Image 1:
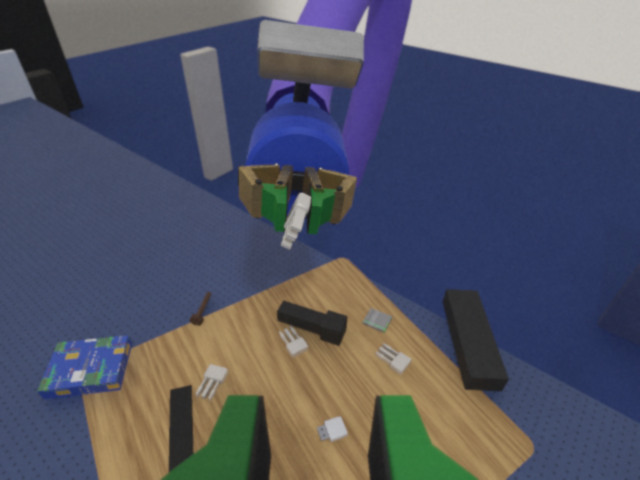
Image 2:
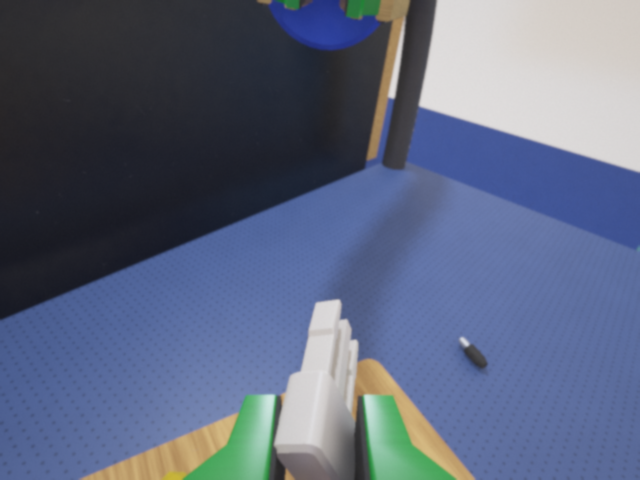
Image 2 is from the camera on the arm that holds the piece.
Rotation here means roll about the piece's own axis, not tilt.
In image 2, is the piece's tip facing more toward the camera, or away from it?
Away

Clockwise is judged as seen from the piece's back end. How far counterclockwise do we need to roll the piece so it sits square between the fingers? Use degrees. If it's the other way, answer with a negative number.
-19

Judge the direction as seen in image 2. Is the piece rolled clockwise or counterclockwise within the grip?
Counterclockwise

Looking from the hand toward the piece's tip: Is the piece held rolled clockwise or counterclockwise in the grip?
Counterclockwise
